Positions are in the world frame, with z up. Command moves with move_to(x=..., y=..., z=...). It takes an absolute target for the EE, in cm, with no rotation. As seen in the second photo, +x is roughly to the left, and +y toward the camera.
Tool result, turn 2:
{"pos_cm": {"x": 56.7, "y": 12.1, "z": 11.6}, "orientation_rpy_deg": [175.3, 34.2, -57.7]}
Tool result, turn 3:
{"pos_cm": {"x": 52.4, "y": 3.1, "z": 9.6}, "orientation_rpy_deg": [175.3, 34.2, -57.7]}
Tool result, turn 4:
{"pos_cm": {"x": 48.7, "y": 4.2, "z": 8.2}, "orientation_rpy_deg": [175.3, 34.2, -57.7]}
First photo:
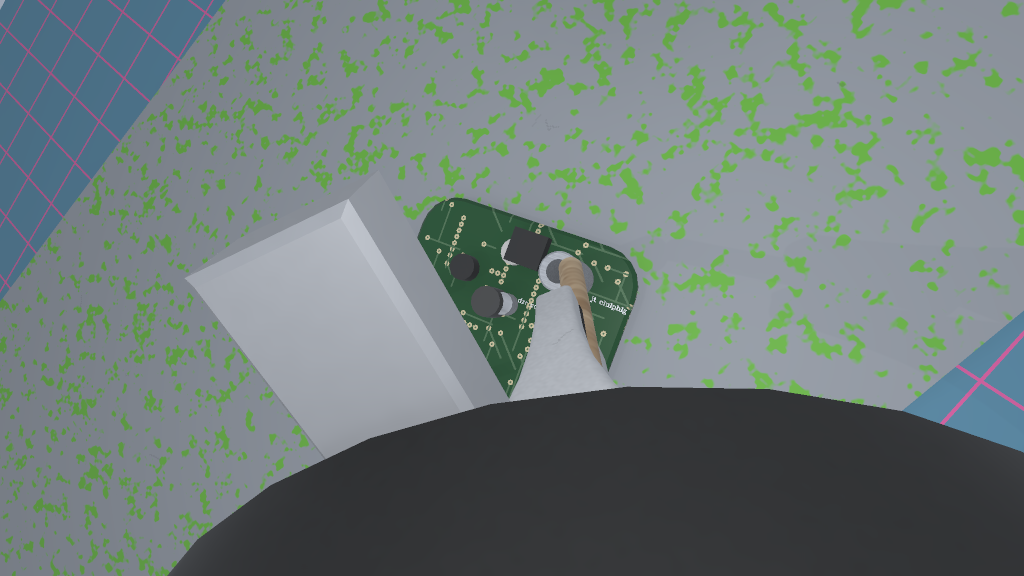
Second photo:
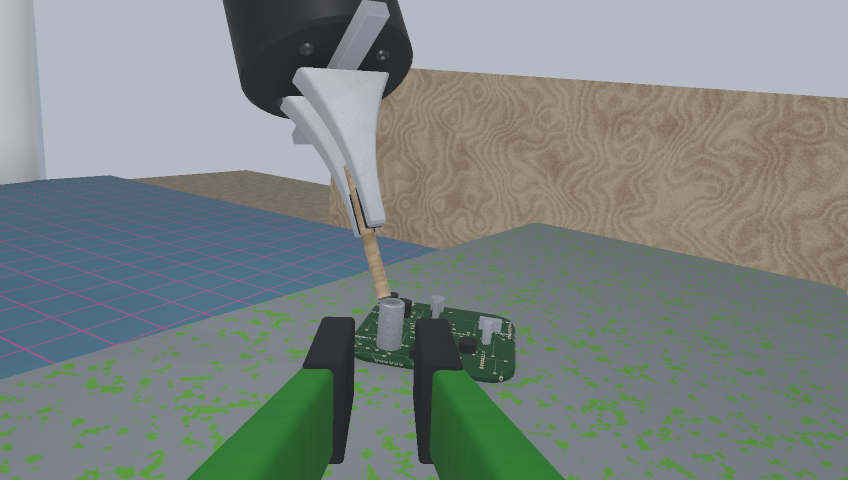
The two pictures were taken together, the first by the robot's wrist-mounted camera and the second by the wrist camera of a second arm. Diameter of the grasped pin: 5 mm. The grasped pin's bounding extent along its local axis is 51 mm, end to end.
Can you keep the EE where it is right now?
move_to(x=48.7, y=4.2, z=8.2)
